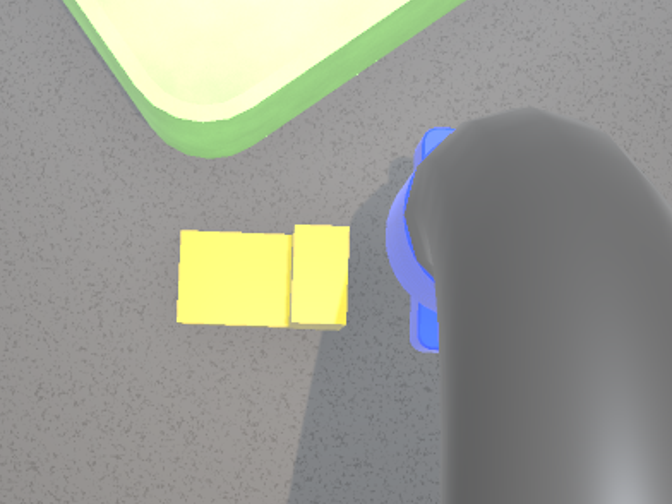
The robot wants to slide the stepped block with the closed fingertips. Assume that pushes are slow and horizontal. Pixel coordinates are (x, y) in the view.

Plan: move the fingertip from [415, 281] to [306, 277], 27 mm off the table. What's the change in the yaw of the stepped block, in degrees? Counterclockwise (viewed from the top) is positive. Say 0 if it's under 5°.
0
